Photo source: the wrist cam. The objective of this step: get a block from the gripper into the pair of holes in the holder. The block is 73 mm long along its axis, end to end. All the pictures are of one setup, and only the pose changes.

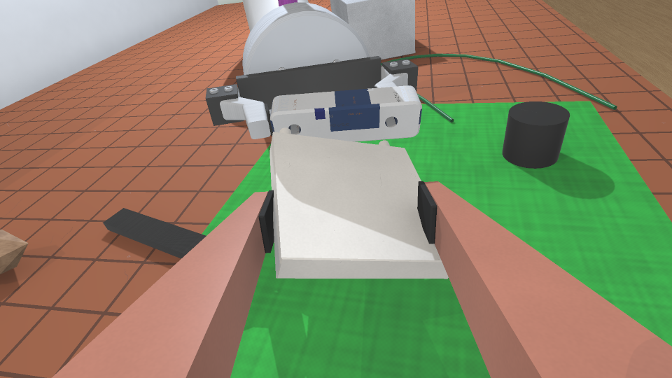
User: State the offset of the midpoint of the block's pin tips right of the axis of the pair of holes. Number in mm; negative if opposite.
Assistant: -4
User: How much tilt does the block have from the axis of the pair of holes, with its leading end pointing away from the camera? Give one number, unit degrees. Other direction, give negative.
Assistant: 0
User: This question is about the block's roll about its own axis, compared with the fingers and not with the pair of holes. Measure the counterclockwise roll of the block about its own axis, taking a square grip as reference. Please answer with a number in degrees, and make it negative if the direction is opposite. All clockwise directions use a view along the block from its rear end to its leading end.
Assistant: -18
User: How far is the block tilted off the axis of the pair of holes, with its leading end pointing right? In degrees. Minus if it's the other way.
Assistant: -7

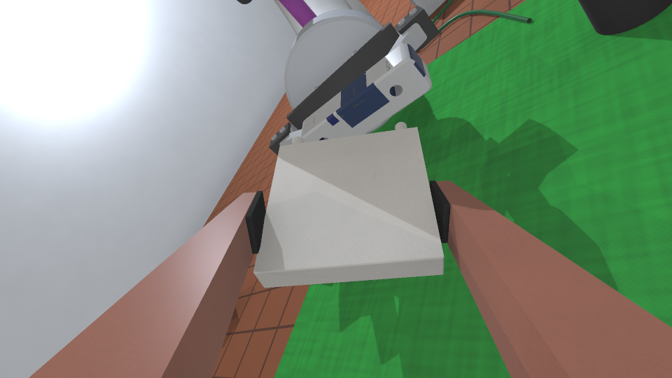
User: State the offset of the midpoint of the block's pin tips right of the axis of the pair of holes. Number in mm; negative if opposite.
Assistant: -5
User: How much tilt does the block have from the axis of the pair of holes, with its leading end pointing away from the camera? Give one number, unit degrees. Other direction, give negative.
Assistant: 0
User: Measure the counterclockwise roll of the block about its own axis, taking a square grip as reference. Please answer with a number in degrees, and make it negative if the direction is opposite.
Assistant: 8
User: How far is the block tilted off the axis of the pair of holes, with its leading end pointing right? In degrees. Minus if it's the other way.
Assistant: 0
